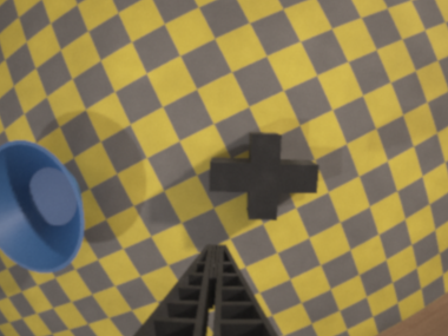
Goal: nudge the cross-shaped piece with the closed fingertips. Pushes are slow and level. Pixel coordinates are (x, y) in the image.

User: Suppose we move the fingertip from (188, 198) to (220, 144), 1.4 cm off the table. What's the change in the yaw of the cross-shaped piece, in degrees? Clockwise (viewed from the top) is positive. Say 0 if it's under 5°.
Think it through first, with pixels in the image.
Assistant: In the image, it goes mostly up.
The center of mass is at (263, 174).
The push's line passes left of the center of mass.
Pushing up, left of the center of mass, turns it clockwise.
Answer: 21
